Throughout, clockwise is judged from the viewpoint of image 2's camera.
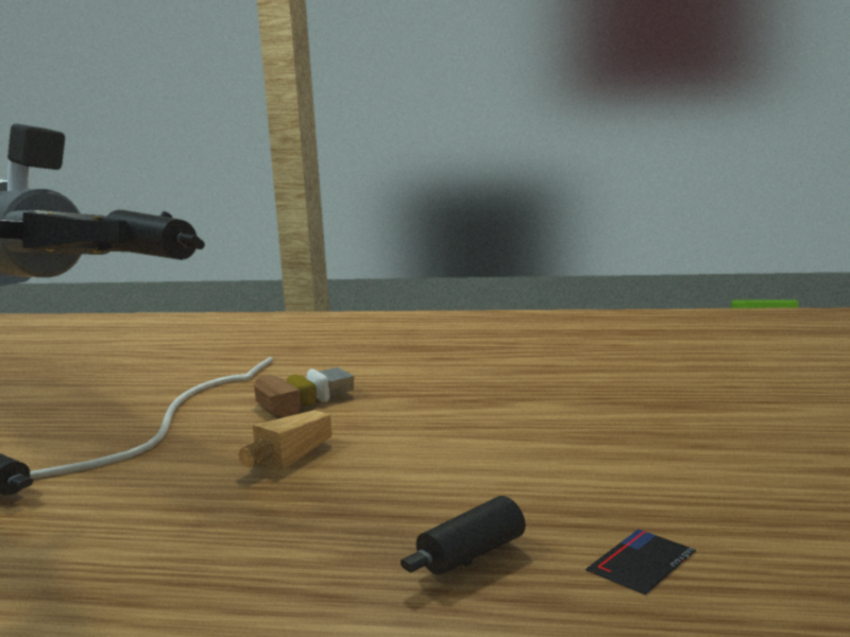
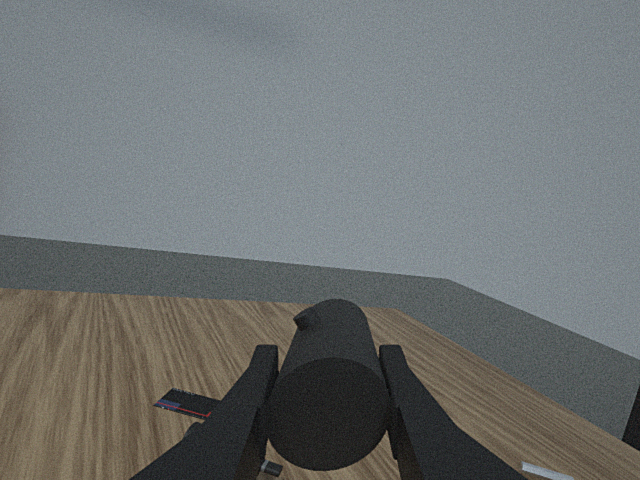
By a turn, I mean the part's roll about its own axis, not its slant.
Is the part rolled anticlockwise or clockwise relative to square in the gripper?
Anticlockwise

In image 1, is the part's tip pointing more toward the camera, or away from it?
Toward
